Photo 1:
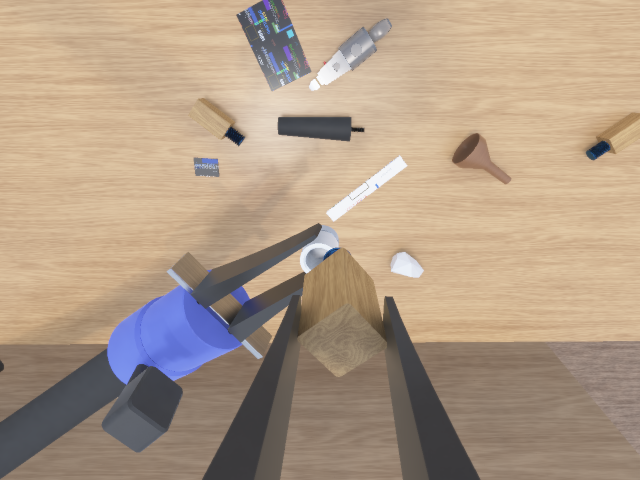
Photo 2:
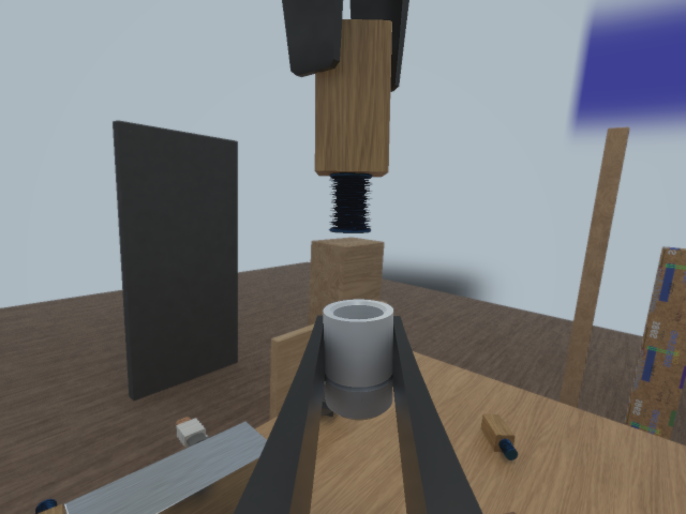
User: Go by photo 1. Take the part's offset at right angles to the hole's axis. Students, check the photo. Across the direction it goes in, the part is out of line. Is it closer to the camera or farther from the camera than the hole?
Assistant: Closer

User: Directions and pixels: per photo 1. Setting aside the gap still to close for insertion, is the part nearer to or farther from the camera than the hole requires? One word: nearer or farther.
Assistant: nearer

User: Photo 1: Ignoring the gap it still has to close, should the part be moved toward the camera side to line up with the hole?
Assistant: No

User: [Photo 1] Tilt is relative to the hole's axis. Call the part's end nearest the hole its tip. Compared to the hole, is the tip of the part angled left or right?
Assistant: Left.

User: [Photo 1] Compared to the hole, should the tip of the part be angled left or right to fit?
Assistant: Right.

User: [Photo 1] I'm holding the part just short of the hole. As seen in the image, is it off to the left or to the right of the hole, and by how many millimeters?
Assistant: To the right, 10.6 mm
